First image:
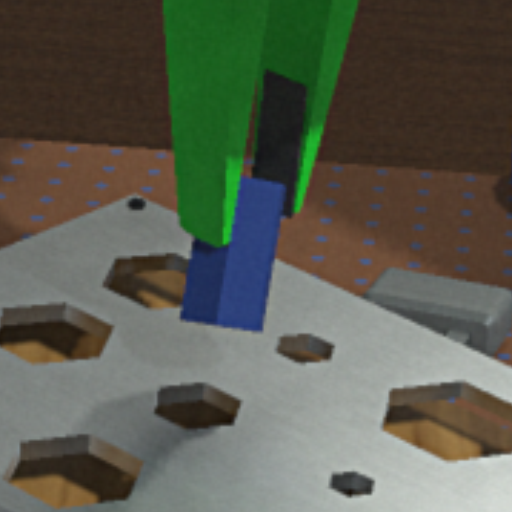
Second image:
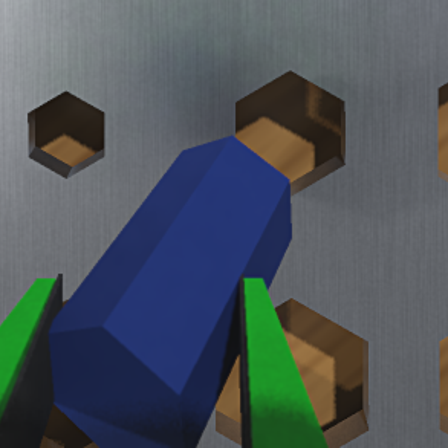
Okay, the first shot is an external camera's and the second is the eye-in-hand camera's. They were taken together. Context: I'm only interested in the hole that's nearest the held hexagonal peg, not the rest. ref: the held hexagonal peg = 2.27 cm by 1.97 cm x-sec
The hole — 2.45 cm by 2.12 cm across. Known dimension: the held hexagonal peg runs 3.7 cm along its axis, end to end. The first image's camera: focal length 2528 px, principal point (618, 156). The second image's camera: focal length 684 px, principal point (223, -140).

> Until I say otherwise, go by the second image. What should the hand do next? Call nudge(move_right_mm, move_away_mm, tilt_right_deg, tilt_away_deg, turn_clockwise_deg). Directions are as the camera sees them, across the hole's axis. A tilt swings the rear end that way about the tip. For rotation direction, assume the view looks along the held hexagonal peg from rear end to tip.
nudge(11.2, -1.7, 27, -13, 0)
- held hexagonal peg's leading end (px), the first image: (221, 326)
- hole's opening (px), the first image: (195, 405)
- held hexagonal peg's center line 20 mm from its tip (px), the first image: (234, 247)
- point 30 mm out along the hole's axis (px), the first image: (207, 299)
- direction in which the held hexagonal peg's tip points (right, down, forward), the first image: [-0.15, 0.98, -0.11]
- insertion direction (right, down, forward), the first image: [-0.16, 0.90, 0.40]
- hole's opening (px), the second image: (290, 133)
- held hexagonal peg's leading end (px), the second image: (236, 193)
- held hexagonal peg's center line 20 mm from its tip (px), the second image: (179, 287)
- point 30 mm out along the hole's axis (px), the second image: (310, 213)
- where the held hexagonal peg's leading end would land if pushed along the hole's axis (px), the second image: (234, 150)
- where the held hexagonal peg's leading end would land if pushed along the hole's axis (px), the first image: (214, 386)
